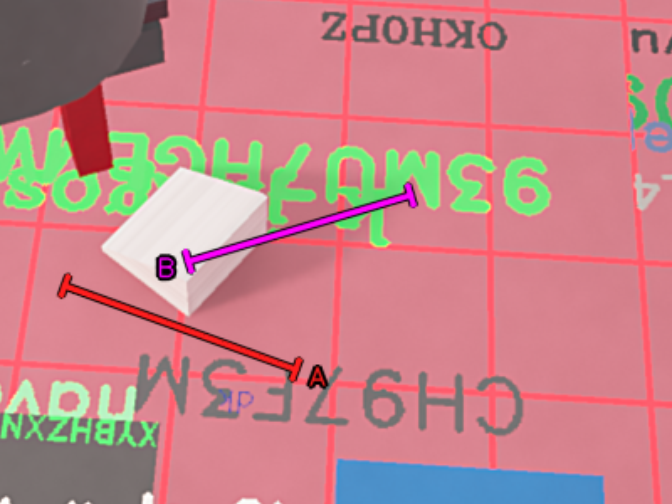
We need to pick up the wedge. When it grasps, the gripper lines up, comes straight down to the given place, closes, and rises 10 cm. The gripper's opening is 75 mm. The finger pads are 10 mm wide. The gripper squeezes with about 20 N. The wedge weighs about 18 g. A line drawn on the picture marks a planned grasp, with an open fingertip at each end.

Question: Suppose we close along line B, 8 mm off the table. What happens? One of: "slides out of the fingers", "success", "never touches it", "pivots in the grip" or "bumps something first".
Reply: bumps something first
